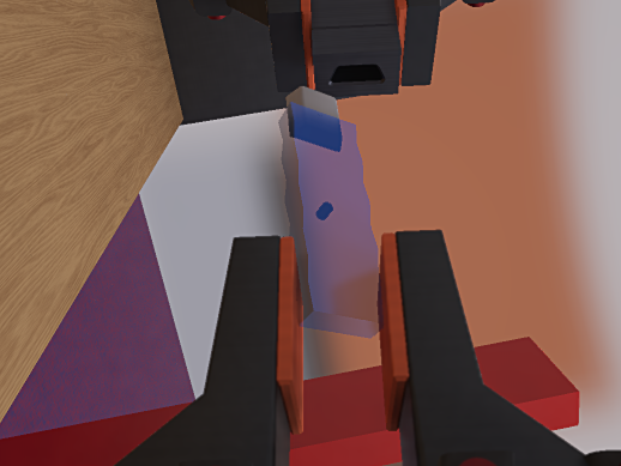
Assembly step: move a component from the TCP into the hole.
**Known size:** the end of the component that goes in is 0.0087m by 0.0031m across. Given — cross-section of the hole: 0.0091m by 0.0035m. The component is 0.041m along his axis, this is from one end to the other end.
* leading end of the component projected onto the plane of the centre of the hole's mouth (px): (312, 53)
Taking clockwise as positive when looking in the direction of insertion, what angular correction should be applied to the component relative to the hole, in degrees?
-31°
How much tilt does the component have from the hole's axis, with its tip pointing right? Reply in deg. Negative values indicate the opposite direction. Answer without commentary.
-4
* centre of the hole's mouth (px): (356, 75)
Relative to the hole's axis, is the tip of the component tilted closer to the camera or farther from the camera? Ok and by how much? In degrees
0°
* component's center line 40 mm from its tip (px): (343, 321)
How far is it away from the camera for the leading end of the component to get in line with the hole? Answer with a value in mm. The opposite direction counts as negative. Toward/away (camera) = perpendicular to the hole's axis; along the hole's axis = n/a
5.0
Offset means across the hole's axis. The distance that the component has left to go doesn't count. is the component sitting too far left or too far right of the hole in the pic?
too far left
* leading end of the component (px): (314, 98)
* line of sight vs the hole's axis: 40°
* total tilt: 4°
